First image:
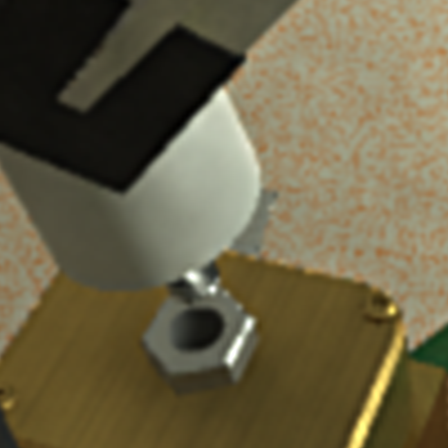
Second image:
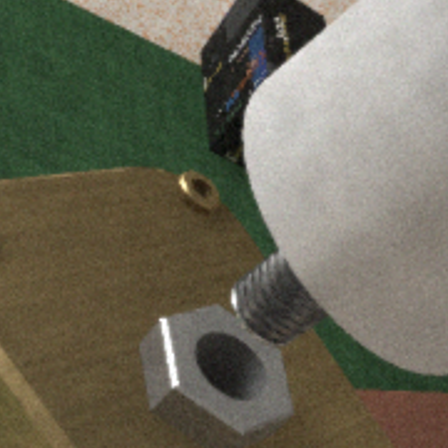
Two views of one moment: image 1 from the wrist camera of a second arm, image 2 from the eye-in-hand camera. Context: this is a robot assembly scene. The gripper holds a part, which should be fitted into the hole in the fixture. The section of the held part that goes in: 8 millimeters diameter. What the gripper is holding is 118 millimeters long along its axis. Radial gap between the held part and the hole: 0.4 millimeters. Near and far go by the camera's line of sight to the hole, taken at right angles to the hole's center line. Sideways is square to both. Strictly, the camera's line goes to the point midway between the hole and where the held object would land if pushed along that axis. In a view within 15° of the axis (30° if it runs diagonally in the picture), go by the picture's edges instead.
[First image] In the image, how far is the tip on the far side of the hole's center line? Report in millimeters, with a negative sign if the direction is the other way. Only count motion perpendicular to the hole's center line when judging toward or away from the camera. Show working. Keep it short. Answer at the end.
The first image: tip at [195, 283], hole at [196, 328]
The second image: tip at [261, 313], hole at [232, 366]
Let g be the gap along the axis, d the offset away from the first image's camera, and s the offset to the right in the first image
s ≈ 1.8 mm
In the first image it looks 6.4 mm out along the axis: 0.63 g + 0.78 d - 0.01 s = 6.4
In the second image it looks 6.2 mm out along the axis: 0.73 g - 0.64 d - 0.24 s = 6.2
Solving: g = 9.5 mm, d = 0.5 mm
Answer: 0.5
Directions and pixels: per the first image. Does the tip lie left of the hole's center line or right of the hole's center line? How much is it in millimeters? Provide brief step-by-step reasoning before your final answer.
Tip at [195, 283], hole at [196, 328]
Gap along the axis ≈ 9.5 mm
Pushed straight in, it lands at [207, 322]
Its miss has a component of 12.2 px right
Scale that way ≈ 6.72 px/mm
Offset = 12.2 / 6.72 = 1.8 mm
Answer: 1.8 mm right
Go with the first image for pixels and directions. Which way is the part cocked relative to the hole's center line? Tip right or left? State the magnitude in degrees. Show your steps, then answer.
Tip at [195, 283]
10 mm back along its center line: [172, 240]
If it were straight, that would be at [181, 239]
The difference has a component of 8.7 px left
At about 7.24 px/mm, that's 8.7 / 7.24 = 1.2 mm
Its rear end leans asin(1.2 / 10) = 7° that way, so its tip points right
Answer: 7° right
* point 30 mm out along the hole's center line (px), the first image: [153, 195]
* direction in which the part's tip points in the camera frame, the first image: [0.19, 0.67, 0.72]
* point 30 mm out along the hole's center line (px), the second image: [391, 201]
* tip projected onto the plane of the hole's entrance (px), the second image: [216, 361]
